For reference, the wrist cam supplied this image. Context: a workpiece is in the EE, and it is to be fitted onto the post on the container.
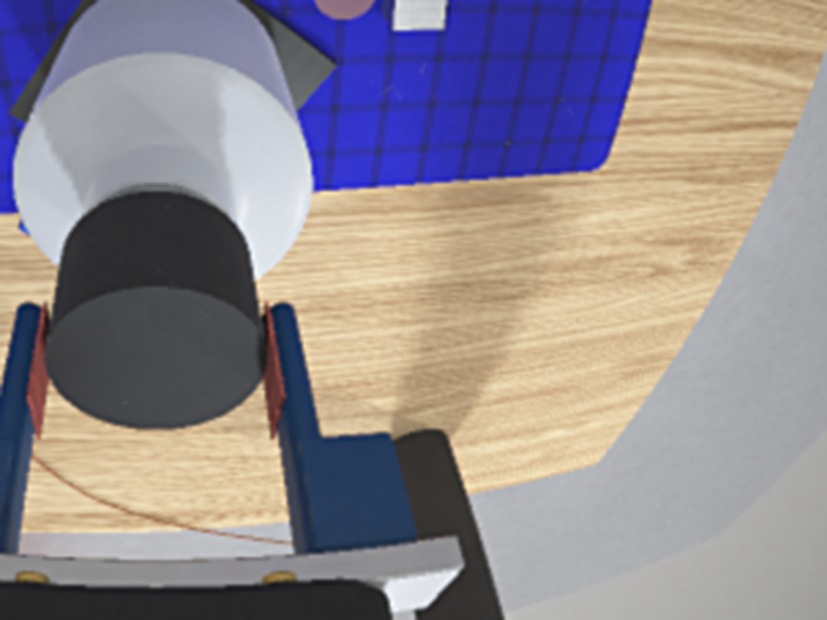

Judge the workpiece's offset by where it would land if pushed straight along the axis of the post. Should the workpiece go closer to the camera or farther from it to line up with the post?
Farther
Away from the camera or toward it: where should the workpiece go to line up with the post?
Away from it
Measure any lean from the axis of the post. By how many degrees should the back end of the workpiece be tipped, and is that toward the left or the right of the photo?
3°, toward the left.
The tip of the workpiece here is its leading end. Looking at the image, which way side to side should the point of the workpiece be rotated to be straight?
Right
